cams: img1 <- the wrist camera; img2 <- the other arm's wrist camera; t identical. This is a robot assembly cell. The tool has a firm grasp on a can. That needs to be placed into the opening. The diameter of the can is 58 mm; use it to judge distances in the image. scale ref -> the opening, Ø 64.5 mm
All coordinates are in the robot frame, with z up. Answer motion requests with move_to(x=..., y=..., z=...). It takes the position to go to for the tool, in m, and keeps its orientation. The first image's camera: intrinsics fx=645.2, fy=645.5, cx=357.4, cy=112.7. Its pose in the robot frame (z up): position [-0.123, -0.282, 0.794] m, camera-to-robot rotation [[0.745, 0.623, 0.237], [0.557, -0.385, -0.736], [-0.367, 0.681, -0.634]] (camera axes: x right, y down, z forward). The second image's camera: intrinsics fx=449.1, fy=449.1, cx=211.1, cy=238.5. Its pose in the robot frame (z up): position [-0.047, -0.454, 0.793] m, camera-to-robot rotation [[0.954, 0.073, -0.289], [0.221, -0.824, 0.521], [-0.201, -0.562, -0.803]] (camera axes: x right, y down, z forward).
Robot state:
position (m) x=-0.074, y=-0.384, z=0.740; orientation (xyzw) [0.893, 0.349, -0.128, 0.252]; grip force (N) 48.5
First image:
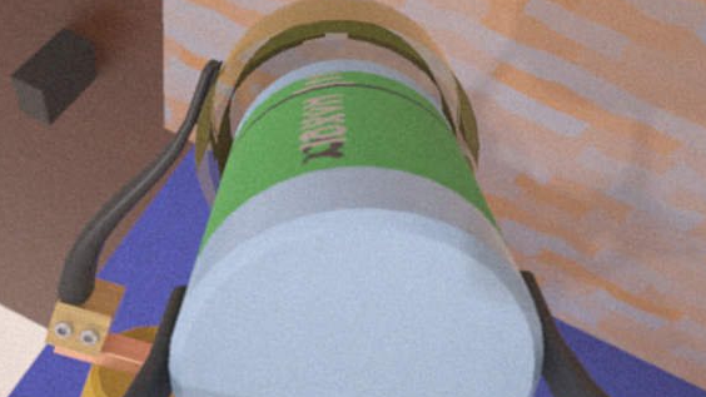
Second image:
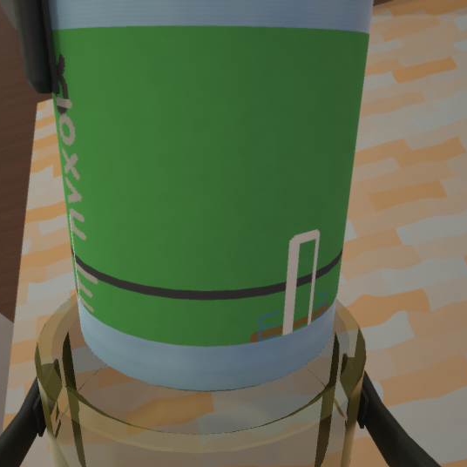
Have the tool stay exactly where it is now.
move_to(x=-0.074, y=-0.384, z=0.740)
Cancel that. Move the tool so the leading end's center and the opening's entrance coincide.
move_to(x=-0.075, y=-0.386, z=0.739)
